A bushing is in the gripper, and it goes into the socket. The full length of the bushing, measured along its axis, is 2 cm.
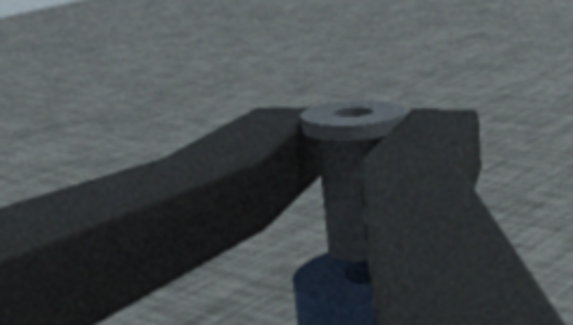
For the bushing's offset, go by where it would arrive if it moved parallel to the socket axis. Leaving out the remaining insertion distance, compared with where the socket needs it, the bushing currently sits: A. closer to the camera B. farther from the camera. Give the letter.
B

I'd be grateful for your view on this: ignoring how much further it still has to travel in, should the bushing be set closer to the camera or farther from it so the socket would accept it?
closer

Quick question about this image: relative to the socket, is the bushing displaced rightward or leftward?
It's displaced leftward.
